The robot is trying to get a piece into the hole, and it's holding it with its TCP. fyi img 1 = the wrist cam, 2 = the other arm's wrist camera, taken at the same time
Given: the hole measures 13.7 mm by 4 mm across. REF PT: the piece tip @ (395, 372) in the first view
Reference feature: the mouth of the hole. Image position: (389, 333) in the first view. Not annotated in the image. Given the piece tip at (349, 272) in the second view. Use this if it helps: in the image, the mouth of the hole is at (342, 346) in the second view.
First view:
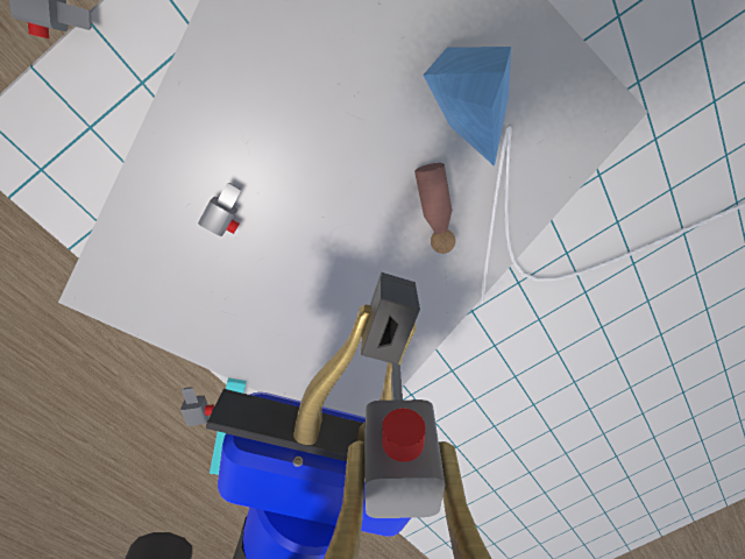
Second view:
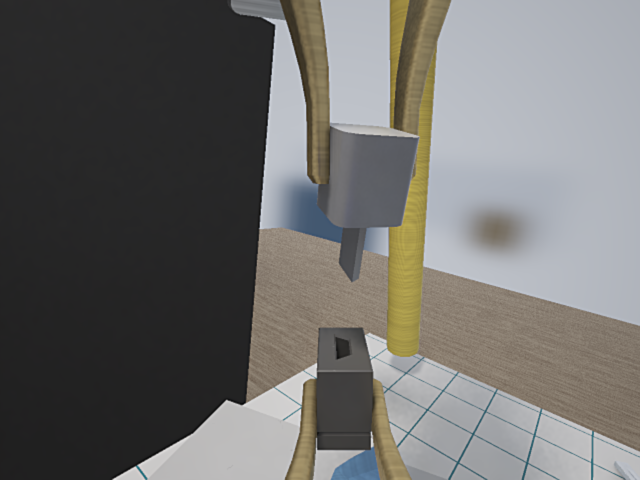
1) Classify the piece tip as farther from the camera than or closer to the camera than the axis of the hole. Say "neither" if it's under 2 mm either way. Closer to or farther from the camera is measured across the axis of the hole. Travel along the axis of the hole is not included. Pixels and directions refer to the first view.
neither

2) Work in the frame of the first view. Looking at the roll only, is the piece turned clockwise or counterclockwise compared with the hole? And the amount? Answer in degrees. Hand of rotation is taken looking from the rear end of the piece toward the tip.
Counterclockwise, 18°

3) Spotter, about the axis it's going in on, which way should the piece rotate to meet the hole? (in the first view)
Clockwise

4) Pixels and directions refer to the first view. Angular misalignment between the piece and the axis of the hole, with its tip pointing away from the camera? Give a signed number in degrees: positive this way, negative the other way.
-13

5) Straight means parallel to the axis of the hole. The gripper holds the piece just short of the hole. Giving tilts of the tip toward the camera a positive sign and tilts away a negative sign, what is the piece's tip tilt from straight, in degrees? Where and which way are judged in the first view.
+13°

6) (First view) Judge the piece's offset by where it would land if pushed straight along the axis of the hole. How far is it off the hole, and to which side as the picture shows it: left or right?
1.5 mm to the right

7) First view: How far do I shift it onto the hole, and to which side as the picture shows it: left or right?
1.5 mm to the left

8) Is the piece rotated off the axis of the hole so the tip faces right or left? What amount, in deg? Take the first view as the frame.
Left, 1°

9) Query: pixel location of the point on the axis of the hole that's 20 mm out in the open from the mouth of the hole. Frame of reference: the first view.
(390, 365)

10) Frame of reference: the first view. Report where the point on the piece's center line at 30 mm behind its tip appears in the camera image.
(401, 462)

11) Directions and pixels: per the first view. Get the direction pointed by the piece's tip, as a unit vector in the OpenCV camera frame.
[-0.02, -0.61, 0.79]

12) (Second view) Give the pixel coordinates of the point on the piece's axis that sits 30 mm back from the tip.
(363, 167)

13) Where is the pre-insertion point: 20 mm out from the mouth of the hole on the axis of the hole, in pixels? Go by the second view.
(343, 282)

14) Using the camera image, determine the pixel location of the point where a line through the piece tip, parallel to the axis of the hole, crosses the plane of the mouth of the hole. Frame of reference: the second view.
(348, 346)

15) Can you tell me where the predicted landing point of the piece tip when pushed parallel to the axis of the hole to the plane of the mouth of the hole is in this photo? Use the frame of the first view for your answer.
(393, 334)
